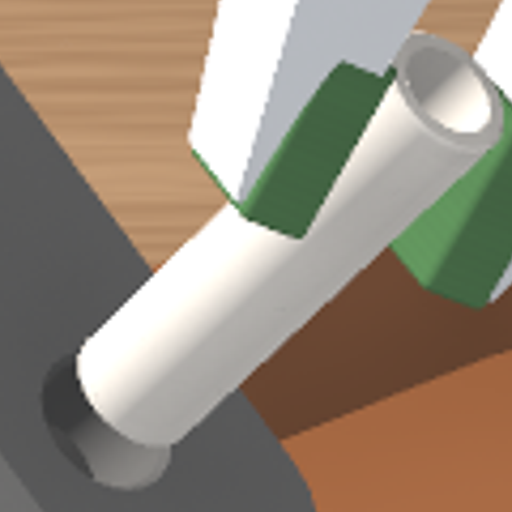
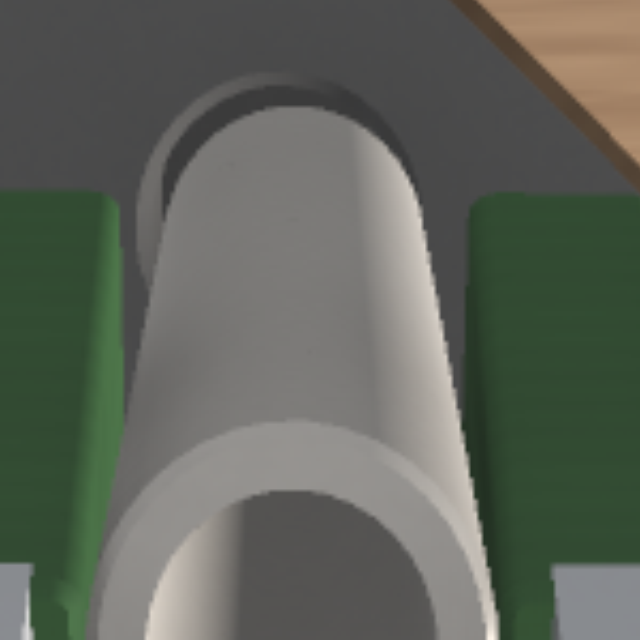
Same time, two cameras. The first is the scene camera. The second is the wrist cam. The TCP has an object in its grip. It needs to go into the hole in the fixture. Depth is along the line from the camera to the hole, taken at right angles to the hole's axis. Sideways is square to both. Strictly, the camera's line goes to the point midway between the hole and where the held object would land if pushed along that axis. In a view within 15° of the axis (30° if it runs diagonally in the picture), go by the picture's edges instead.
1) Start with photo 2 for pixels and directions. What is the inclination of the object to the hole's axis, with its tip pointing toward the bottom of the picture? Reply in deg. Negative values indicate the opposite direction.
-5

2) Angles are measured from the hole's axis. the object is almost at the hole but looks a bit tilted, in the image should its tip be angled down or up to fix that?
its tip should be angled down.

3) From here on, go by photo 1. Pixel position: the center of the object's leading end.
(135, 388)

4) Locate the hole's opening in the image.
(106, 420)

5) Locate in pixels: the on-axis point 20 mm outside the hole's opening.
(207, 336)

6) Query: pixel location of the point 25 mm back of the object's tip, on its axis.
(264, 265)

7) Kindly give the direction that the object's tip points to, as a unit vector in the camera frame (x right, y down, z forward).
[-0.45, 0.45, 0.78]

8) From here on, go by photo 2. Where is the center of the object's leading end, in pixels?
(293, 242)

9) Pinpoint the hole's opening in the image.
(279, 224)

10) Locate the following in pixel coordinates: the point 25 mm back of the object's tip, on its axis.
(293, 372)

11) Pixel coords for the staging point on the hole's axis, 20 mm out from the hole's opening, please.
(278, 280)

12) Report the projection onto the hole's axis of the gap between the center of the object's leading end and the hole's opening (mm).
7

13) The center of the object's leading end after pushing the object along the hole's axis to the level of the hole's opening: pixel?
(293, 224)

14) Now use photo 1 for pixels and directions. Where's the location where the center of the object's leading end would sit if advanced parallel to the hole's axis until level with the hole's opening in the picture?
(100, 418)

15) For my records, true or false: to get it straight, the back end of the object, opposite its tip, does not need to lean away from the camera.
True

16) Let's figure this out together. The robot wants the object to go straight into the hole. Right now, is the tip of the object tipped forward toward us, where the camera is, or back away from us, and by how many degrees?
Forward toward us, 4 degrees.
